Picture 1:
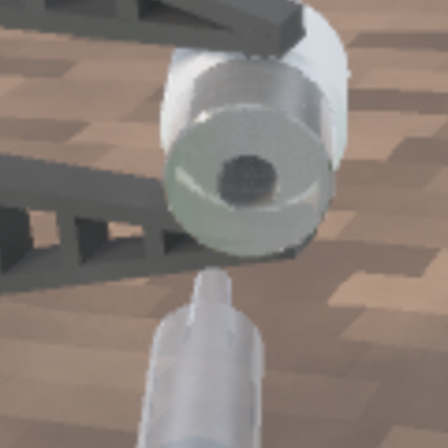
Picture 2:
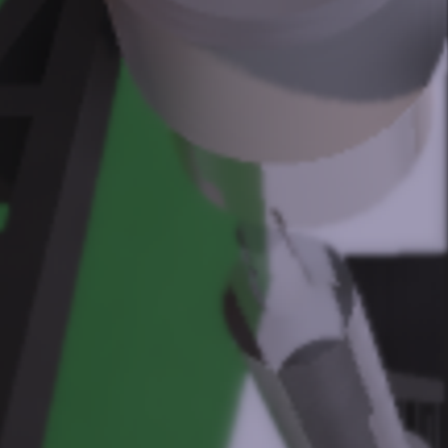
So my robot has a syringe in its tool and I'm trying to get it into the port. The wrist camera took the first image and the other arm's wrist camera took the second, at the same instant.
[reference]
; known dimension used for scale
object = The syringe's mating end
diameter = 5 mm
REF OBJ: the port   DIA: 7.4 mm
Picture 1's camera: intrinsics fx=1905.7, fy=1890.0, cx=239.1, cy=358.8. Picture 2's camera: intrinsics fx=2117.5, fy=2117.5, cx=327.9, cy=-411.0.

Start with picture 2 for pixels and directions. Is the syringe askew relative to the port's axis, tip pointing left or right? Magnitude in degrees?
4° left

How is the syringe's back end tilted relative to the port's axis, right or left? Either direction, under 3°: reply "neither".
Right

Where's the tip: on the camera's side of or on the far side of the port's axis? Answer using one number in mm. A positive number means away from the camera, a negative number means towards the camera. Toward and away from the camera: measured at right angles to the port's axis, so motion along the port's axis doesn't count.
-2.3
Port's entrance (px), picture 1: [247, 183]
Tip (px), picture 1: [213, 283]
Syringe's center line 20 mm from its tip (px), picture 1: [205, 370]
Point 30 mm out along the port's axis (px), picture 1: [234, 314]
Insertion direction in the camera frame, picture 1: [0.05, -0.53, 0.85]
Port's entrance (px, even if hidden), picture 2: [300, 102]
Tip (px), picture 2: [260, 229]
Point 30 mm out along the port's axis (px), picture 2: [327, 257]
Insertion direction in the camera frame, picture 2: [-0.07, -0.63, -0.77]
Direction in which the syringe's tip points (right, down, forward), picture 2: [-0.13, -0.61, -0.78]
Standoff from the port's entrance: 15.8 mm
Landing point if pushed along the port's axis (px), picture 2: [240, 145]
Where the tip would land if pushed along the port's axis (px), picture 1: [222, 217]

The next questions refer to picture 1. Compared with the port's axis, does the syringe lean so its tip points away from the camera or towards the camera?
Away
